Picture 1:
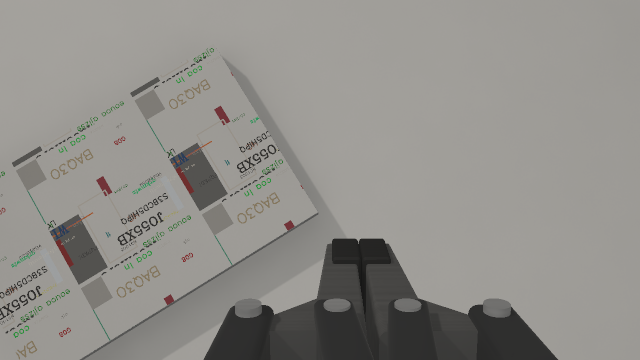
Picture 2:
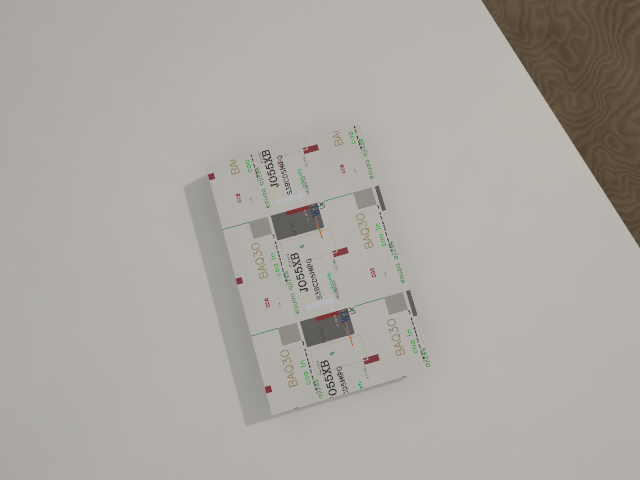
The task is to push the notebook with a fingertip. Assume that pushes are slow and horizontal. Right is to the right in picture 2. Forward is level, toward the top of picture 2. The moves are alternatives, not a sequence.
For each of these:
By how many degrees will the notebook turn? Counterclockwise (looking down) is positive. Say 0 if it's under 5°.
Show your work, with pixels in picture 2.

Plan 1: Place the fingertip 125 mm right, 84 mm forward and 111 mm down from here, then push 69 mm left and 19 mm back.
Center of mass: (317, 265)
Path: (446, 263) to (323, 298)
Looking along the push, its line passes 18 mm left of the center of mass.
Pushing on the left turns it clockwise.
Answer: -27

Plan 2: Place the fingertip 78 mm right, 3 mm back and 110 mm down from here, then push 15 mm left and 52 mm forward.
Center of mass: (317, 265)
Path: (364, 425) to (336, 327)
Looking along the push, its line passes 1 mm right of the center of mass.
That leaves almost no lever to turn it.
Answer: 0
